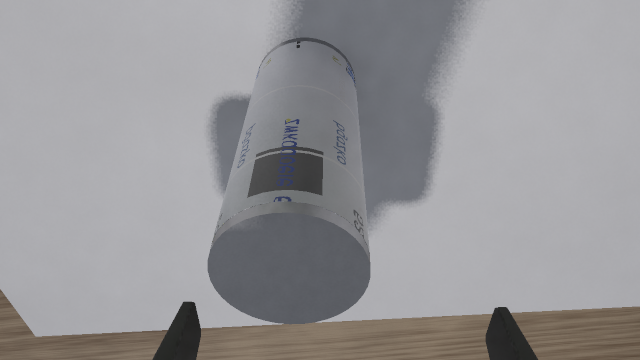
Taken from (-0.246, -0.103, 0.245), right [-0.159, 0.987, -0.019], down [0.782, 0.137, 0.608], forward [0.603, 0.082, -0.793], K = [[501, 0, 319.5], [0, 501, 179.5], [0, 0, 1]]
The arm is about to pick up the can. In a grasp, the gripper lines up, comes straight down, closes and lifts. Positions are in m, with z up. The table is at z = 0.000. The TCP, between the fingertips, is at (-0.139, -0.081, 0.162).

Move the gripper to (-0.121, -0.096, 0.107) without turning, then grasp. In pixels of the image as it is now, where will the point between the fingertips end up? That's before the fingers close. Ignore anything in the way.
(291, 219)

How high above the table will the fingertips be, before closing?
0.107 m

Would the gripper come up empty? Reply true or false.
false

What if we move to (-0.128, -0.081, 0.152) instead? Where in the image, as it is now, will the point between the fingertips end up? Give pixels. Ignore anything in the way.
(336, 313)

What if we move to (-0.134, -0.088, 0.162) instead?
(312, 327)

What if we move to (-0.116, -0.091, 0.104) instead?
(303, 227)

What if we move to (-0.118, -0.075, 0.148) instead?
(347, 325)

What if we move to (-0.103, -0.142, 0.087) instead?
(179, 205)

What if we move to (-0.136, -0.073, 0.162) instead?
(369, 327)

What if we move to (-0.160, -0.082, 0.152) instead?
(354, 235)

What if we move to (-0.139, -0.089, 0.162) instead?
(313, 315)
